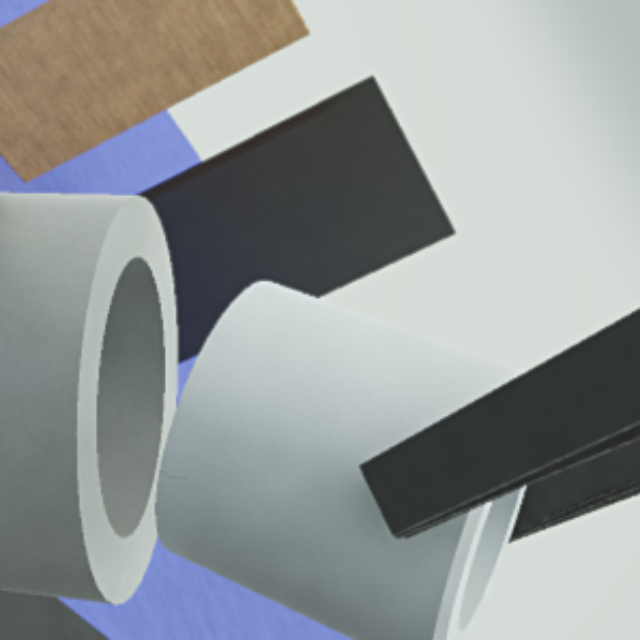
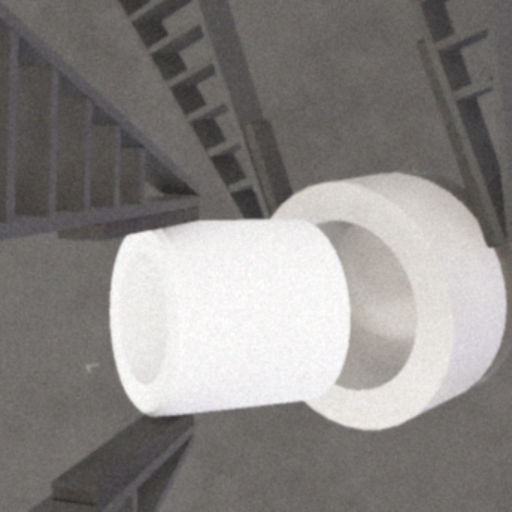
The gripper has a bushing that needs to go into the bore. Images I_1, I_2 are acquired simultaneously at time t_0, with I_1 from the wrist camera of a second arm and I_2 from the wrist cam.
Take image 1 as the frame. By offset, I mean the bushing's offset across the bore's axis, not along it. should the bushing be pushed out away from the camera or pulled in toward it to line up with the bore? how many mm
pushed out away from the camera, 1.5 mm

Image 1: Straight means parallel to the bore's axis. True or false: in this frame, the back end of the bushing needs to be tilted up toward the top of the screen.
True

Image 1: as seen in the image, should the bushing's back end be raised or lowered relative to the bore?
it should be raised.

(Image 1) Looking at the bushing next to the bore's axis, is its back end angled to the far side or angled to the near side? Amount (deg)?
7.9° to the near side

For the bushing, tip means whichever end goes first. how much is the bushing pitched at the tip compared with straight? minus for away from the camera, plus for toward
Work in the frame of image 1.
-7.9°
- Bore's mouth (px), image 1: x=134, y=394
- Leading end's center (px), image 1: x=223, y=416
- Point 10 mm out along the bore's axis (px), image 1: x=226, y=401
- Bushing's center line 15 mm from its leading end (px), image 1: x=362, y=473
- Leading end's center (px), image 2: x=298, y=308
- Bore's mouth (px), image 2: x=343, y=305
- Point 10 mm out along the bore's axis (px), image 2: x=306, y=317
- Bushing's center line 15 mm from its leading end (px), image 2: x=218, y=313
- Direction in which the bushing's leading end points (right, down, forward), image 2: [0.89, 0.02, 0.45]
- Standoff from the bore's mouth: 10.0 mm
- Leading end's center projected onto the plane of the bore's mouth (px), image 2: x=335, y=296
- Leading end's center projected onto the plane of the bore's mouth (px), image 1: x=130, y=408

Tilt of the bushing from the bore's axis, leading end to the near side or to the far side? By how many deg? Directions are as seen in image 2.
15.3° to the near side

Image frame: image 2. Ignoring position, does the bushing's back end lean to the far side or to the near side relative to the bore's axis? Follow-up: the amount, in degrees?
15.3° to the far side
